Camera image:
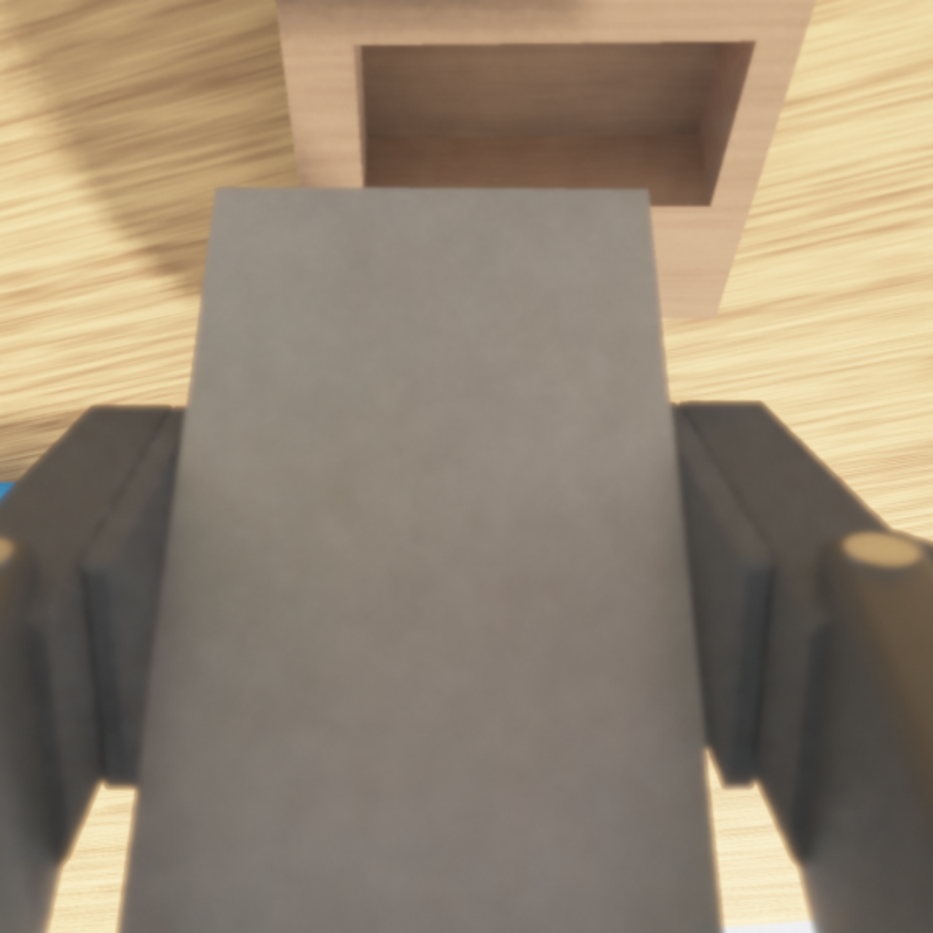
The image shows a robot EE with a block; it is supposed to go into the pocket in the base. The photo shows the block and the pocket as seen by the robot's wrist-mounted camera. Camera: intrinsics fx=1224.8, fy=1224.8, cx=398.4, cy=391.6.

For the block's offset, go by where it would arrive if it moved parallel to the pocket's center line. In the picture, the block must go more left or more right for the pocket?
More right
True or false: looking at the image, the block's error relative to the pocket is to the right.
False
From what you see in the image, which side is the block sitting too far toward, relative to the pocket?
The left
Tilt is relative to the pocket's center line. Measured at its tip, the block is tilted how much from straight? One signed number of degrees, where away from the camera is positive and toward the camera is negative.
-3°
